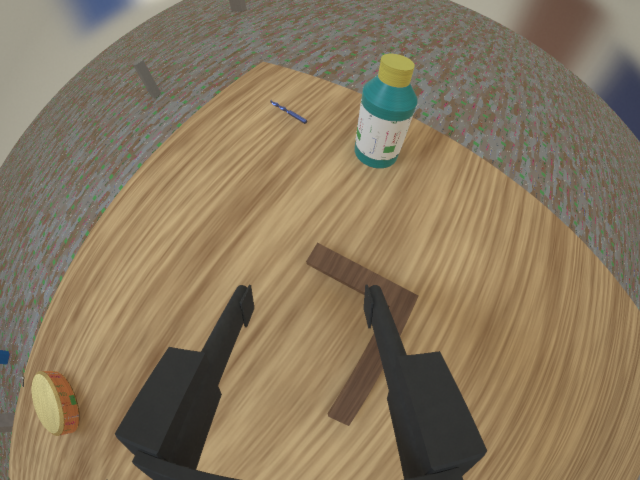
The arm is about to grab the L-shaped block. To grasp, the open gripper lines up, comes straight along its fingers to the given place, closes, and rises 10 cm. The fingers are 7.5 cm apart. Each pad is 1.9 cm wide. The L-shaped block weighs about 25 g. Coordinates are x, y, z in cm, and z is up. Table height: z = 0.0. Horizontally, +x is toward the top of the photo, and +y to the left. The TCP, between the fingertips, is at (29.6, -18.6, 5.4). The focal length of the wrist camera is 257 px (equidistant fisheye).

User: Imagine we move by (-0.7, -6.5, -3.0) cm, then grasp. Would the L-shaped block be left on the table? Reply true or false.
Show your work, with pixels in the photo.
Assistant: Open fingertips: (345, 311) and (435, 306)
Their height above the table: 2.4 cm
Way in: clear.
Between the pads: nothing. They close 1.0 cm short of it.
Answer: true

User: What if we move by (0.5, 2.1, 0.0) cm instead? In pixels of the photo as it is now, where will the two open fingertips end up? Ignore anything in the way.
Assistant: (224, 288) and (332, 289)

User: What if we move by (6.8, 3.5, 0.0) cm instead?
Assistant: (218, 209) and (312, 206)

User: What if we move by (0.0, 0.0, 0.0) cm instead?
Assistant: (253, 296) and (364, 296)

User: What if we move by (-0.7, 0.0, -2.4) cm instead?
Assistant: (260, 309) and (359, 309)
